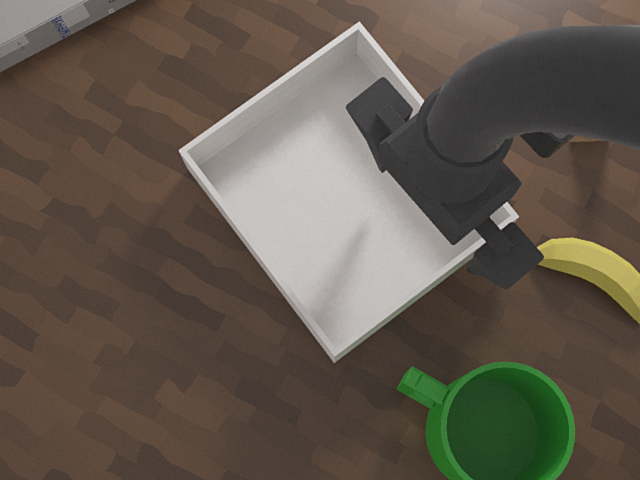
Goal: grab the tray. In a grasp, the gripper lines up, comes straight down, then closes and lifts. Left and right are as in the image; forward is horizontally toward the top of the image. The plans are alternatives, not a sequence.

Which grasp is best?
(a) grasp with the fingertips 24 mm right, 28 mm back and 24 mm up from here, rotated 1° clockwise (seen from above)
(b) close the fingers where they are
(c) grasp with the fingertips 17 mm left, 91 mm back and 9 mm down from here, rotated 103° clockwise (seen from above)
(b)

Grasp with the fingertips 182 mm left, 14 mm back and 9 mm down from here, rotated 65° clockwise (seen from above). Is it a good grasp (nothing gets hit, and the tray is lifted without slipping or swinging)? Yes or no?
No
